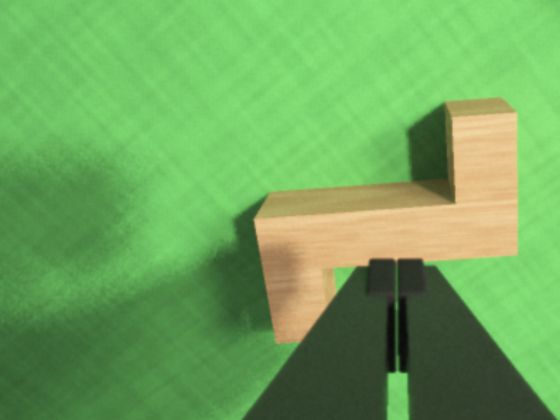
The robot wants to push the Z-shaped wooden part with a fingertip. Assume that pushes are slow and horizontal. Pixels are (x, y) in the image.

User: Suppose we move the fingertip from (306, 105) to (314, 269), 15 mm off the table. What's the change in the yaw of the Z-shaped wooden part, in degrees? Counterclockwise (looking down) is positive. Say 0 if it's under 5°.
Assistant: 34
